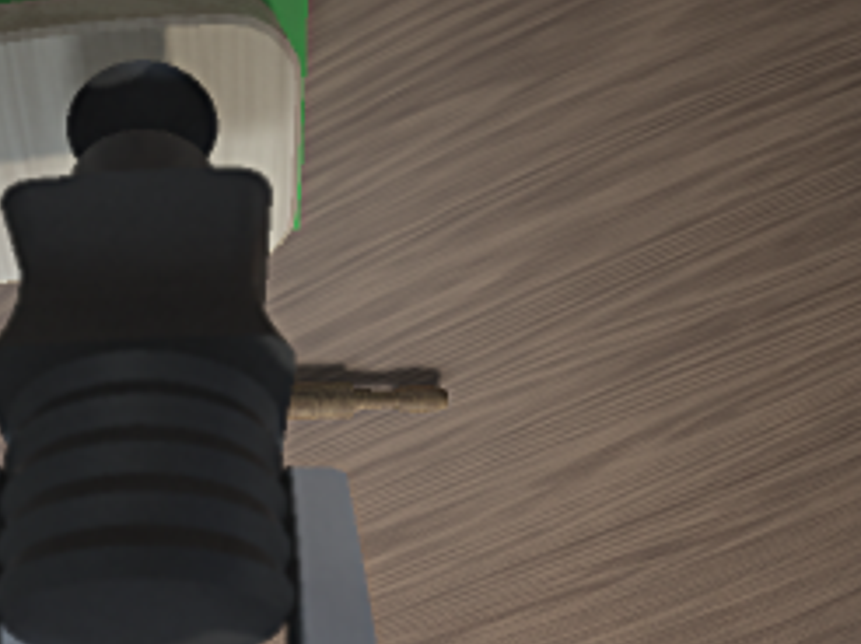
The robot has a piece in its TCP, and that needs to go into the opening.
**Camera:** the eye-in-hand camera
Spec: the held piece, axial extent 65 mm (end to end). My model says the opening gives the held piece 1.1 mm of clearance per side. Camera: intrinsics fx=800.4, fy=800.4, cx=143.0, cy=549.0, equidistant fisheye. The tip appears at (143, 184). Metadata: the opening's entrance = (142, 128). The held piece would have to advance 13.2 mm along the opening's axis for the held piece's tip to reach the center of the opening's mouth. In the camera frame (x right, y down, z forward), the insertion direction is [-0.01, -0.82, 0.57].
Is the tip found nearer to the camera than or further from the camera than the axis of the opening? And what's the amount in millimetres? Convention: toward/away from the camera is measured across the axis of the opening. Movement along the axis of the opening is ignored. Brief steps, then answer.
Tip at (143, 184), opening at (142, 128)
Gap along the axis ≈ 13.2 mm
Pushed straight in, it lands at (142, 144)
Its miss has a component of 16.3 px further from the camera
Scale that way ≈ 5.59 px/mm
Offset = 16.3 / 5.59 = 2.9 mm
=> 2.9 mm further
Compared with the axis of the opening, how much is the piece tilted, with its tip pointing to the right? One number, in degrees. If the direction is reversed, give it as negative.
1
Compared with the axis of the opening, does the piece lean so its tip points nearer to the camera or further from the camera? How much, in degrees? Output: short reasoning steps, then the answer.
If it were straight, the piece would be seen about 29° from end-on
It's seen about 41° from end-on
Its rear end leans 41 - 29 = 12° further from the camera, so its tip points nearer to the camera
=> 12 degrees nearer
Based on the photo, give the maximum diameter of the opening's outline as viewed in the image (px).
152
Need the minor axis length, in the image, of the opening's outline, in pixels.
131
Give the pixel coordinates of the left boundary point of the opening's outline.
(66, 132)
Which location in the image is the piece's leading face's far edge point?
(145, 233)
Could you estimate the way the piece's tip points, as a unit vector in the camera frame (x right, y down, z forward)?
[0.00, -0.92, 0.39]
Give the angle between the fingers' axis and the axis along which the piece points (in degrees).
5
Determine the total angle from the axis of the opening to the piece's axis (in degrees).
12
